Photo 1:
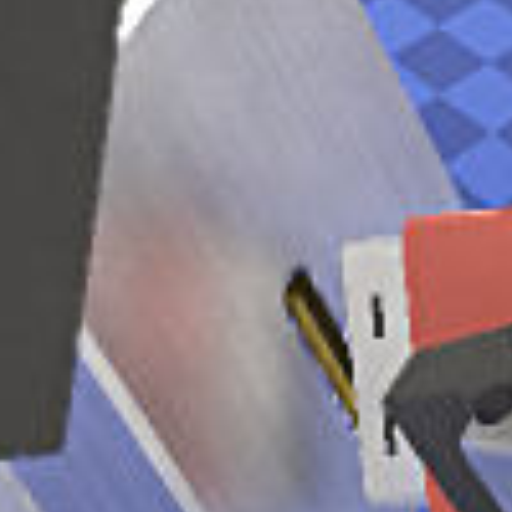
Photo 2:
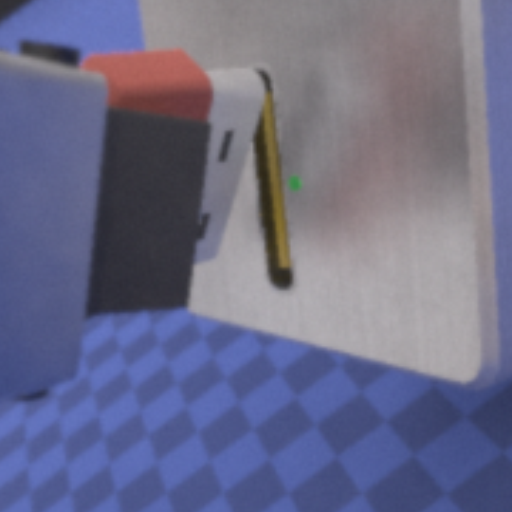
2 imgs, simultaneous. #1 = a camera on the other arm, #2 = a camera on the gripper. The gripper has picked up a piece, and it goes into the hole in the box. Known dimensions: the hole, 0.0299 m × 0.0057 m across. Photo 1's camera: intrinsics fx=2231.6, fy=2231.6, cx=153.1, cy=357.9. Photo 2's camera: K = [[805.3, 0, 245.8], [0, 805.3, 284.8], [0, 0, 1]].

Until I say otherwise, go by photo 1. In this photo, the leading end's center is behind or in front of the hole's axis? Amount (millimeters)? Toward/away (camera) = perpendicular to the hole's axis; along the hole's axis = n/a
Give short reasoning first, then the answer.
Photo 1: leading end at (365, 373), hole at (345, 375)
Photo 2: leading end at (229, 171), hole at (269, 183)
Let g be the gap along the axis, d the offset away from photo 1's camera, and s the offset downward in photo 1
s ≈ -0.2 mm
In photo 1 it looks 2.2 mm out along the axis: 0.83 g + 0.56 d = 2.2
In photo 2 it looks 5.0 mm out along the axis: 0.81 g - 0.38 d + 0.45 s = 5.0
Solving: g = 4.8 mm, d = -3.2 mm
So: In front, 3.2 mm
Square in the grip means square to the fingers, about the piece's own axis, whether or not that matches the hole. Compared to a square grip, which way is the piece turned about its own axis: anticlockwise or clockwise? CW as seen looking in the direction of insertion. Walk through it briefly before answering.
Across its leading end, its midline runs from (351, 241) to (378, 504)
Square in the fingers, that would run from (316, 264) to (411, 476)
So it's rolled about 30° clockwise
So: Clockwise
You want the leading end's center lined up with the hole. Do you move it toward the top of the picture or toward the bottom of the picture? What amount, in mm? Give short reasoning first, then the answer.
Leading end at (365, 373), hole at (345, 375)
Gap along the axis ≈ 4.8 mm
Pushed straight in, it lands at (329, 374)
Its miss has a component of 1.6 px toward the top of the picture
Scale that way ≈ 8.82 px/mm
Offset = 1.6 / 8.82 = 0.2 mm
So: Down, 0.2 mm
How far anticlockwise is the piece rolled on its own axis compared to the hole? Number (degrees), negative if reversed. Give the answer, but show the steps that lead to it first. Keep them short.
Across its leading end, its midline runs from (351, 241) to (378, 504)
Matched to the hole, that would run from (309, 275) to (417, 465)
So it's rolled about 36° clockwise
So: -36
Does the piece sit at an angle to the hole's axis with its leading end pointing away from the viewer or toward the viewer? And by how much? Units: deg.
0°
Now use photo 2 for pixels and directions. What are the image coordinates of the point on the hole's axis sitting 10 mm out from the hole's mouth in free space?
(208, 194)
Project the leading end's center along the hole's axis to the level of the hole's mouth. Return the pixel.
(258, 166)
